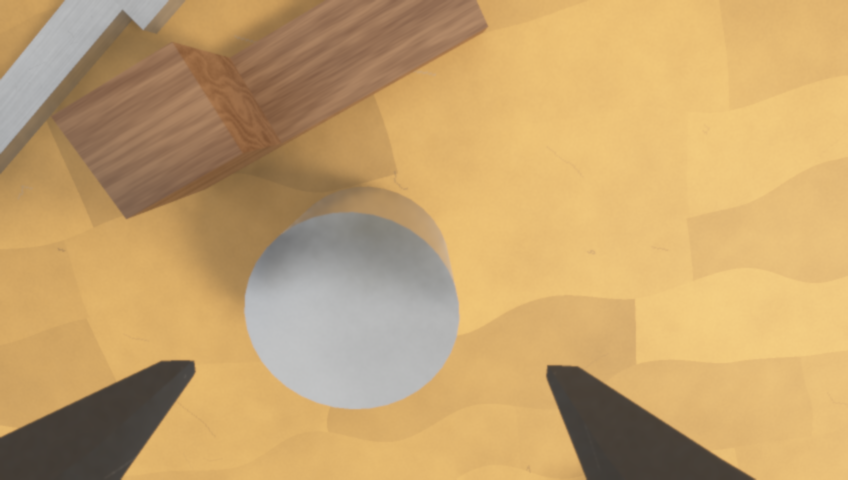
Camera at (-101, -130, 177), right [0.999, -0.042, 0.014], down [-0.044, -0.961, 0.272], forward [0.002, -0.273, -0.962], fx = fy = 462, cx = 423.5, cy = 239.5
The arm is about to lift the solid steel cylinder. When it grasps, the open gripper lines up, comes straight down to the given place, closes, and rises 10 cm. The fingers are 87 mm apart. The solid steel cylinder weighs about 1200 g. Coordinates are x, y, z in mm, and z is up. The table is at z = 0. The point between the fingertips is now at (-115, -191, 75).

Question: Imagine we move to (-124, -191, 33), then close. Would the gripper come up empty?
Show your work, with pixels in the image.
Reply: Open fingertips: (225, 298) and (485, 303)
Their height above the table: 33 mm
Way in: clear.
The fingers overlap it by 13 mm from their tips.
Width at the pads: 65 mm
Once gripped, the pads press on it head-on.
Weight: about 1200 g
Center of mass: (361, 289), 1 mm horizontally from the middle of where it's gripped
The pads can hold that.
Answer: No

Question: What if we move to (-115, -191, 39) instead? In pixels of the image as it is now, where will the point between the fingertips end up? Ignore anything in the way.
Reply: (382, 307)
